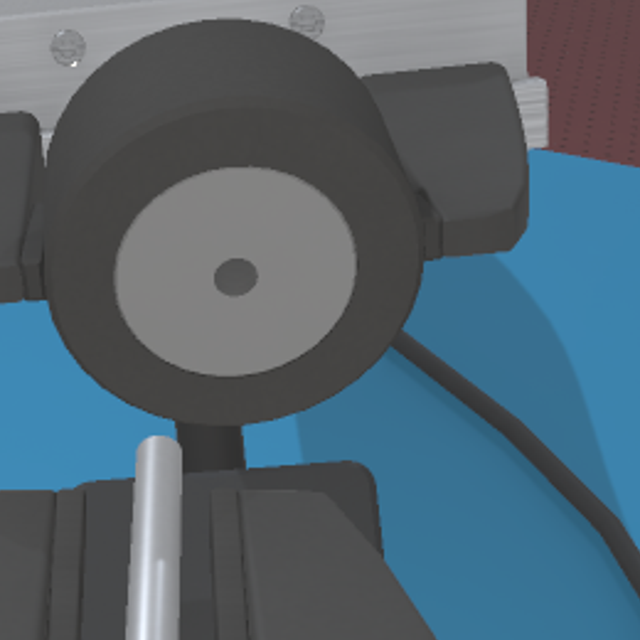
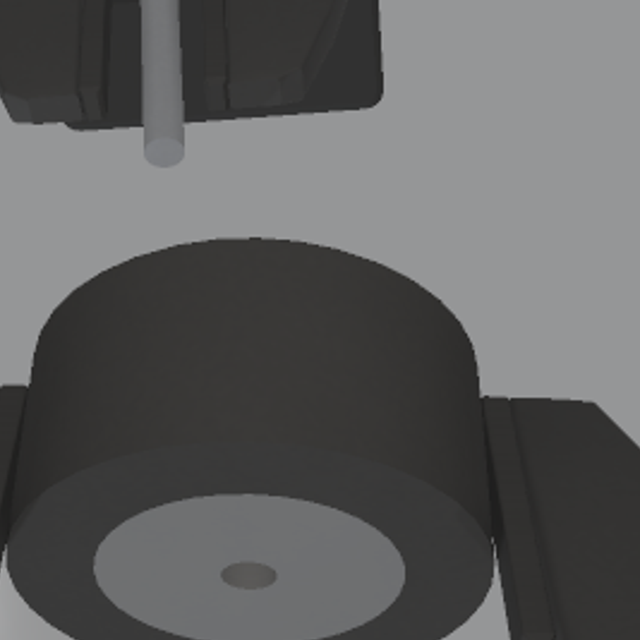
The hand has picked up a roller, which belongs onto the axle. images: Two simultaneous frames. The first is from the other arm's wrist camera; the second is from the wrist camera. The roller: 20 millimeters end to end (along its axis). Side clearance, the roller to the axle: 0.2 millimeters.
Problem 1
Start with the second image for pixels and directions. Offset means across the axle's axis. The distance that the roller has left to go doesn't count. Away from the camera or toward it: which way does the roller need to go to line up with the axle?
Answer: toward
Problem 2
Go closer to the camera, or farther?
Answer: Closer.
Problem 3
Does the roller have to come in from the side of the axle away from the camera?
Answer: Yes
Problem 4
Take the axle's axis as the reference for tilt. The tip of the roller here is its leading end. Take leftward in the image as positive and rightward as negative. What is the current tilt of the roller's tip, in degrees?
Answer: -5°
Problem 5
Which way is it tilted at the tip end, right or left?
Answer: right
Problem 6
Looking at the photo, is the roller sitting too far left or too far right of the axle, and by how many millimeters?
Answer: Too far right, 7.3 mm
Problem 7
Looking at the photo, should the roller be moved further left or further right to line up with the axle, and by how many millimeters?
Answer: Further left, 7.3 mm
